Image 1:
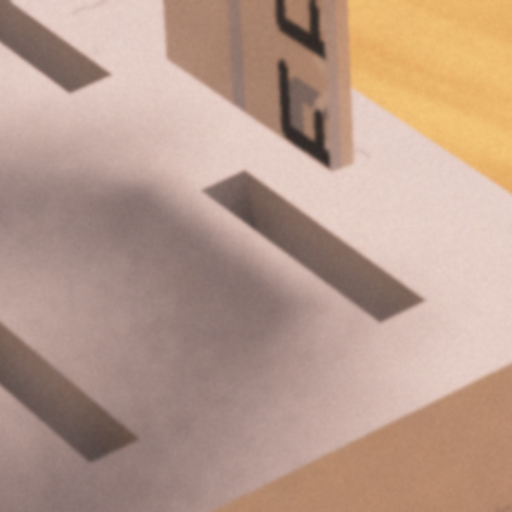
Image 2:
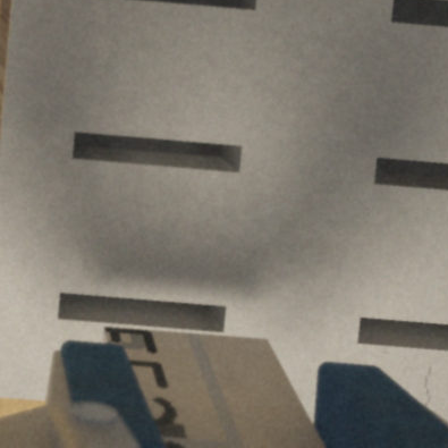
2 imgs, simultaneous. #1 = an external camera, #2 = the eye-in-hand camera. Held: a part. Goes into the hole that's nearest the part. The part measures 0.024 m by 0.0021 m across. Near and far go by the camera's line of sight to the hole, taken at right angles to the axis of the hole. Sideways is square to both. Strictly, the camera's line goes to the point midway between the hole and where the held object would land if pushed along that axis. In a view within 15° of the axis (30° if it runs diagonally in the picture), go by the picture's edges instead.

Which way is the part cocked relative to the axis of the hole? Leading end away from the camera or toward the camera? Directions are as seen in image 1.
Toward
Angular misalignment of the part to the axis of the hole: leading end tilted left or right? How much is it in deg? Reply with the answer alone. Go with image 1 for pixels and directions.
Left, 6 degrees
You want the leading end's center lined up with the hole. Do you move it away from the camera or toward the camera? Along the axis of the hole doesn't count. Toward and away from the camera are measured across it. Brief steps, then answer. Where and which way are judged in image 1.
Image 1: leading end at (258, 112), hole at (310, 243)
Image 2: leading end at (184, 338), hole at (142, 312)
Let g be the gap along the axis, d the offset away from image 1's camera, and s the offset to the right in image 1
s ≈ -2.2 mm
In image 1 it looks 10.6 mm out along the axis: 0.85 g + 0.53 d = 10.6
In image 2 it looks 4.3 mm across the axis (right is positive): 0.57 d - 0.82 s = 4.3
Solving: g = 9.7 mm, d = 4.4 mm
=> Toward
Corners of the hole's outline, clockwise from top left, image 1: (200, 190), (244, 169), (426, 300), (380, 323)
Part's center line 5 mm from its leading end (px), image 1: (254, 53)
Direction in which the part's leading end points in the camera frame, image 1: [0.04, 0.85, 0.52]
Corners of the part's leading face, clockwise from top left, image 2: (103, 325), (266, 338), (264, 351), (102, 338)
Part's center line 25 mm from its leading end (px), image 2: (222, 441)
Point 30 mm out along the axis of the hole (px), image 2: (177, 396)
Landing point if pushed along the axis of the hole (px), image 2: (172, 314)
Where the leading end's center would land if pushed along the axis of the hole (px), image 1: (277, 220)
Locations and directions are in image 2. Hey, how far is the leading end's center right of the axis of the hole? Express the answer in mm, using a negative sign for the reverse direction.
+4.2
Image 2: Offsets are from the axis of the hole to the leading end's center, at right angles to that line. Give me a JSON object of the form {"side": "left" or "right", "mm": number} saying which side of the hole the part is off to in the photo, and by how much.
{"side": "right", "mm": 4.2}
